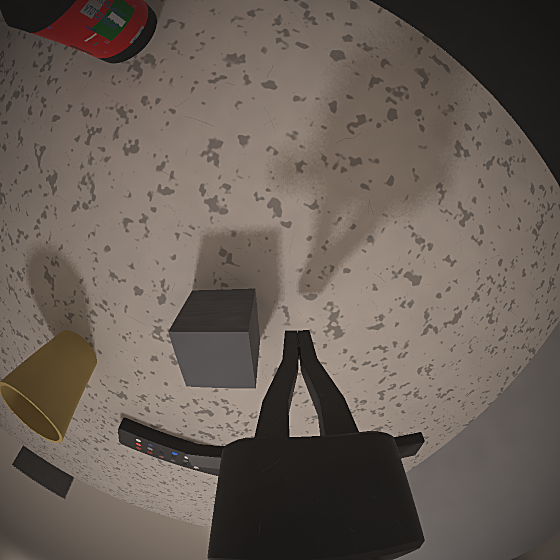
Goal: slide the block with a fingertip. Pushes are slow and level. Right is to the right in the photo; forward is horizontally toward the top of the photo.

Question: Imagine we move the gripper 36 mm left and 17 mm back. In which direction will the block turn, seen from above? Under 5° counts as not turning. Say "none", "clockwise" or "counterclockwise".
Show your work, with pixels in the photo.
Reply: The push goes from (297, 336) to (244, 355).
In the photo, it goes mostly left.
The center of mass is at (220, 336).
The push's line passes below the center of mass.
Pushing left, below the center of mass, turns it clockwise.
Answer: clockwise
